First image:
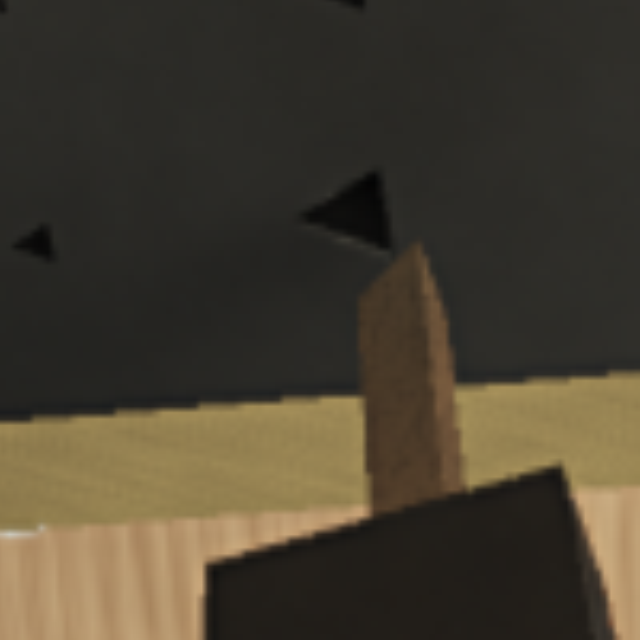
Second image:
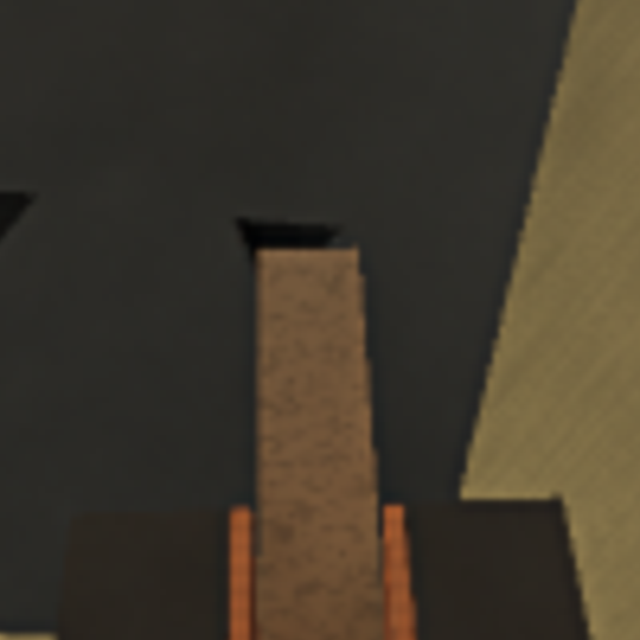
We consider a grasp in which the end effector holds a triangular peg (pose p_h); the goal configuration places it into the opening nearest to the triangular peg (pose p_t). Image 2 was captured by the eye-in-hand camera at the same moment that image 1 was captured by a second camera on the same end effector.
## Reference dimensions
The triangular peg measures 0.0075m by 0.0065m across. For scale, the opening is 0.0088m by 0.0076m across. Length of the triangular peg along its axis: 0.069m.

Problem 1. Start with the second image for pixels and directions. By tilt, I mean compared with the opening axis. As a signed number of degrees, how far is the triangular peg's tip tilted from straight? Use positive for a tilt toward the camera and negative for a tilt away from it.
-6°

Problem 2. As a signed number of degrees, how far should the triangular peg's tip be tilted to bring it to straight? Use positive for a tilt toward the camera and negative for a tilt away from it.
+6°

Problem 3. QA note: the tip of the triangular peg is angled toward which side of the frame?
Right

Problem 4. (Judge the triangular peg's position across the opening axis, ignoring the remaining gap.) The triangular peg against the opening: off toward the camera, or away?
toward the camera

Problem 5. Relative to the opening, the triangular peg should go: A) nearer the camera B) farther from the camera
B

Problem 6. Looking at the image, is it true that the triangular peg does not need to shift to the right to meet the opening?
Yes

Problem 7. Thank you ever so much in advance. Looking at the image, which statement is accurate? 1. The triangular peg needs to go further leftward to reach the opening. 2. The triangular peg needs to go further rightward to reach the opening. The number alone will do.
1

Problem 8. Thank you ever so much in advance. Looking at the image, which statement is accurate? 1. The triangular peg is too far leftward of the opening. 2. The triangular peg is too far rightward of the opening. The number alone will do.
2

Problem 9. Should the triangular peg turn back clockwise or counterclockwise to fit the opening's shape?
clockwise

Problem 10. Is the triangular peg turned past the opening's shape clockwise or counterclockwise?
counterclockwise
